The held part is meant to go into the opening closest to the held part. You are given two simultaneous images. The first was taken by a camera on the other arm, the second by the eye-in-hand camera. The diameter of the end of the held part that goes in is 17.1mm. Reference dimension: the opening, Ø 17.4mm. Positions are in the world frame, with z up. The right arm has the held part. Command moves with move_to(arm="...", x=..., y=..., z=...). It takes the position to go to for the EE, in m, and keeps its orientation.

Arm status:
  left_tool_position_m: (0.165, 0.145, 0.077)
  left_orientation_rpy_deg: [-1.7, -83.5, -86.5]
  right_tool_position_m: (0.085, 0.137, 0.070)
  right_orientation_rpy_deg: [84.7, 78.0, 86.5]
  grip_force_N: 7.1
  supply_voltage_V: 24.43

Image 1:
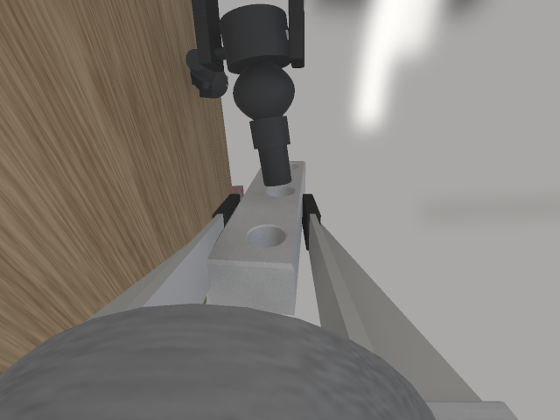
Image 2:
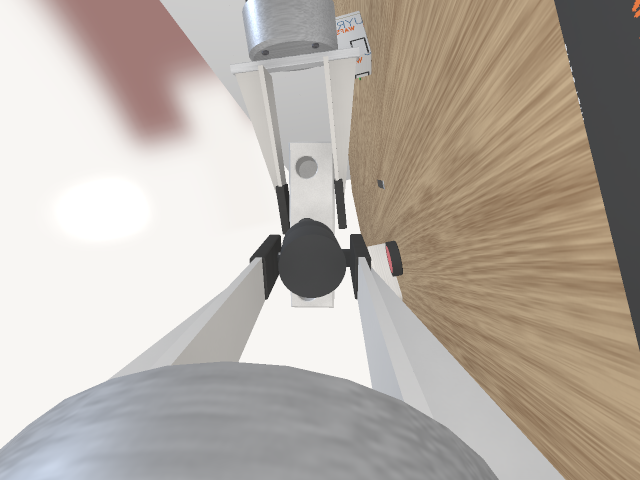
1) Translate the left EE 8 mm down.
move_to(arm="left", x=0.165, y=0.145, z=0.069)

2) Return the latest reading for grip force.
7.1 N
